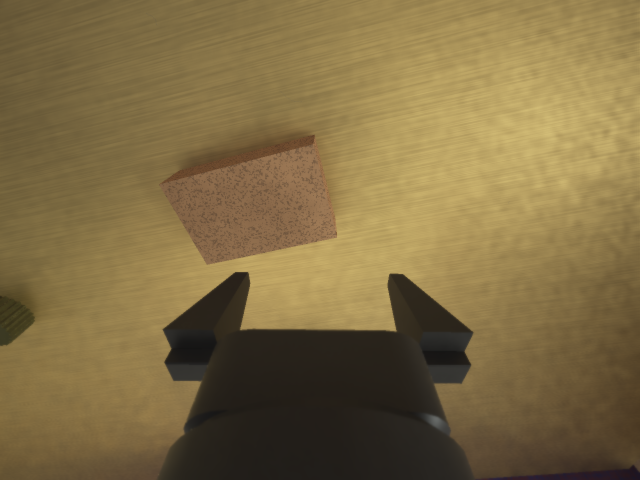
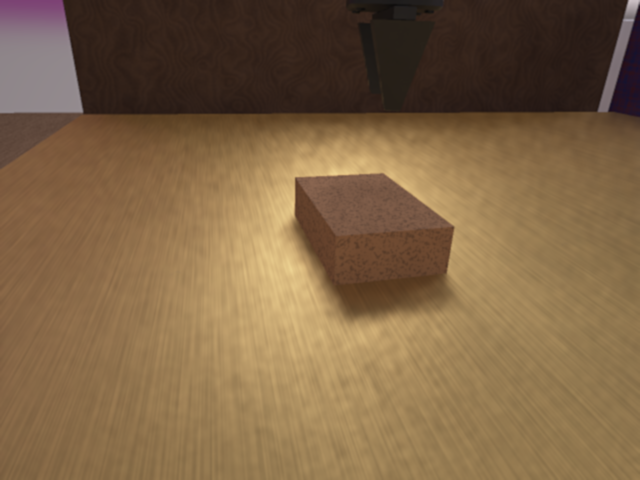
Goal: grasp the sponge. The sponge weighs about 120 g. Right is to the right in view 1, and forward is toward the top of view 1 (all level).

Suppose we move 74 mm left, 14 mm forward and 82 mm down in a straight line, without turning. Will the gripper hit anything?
Yes.
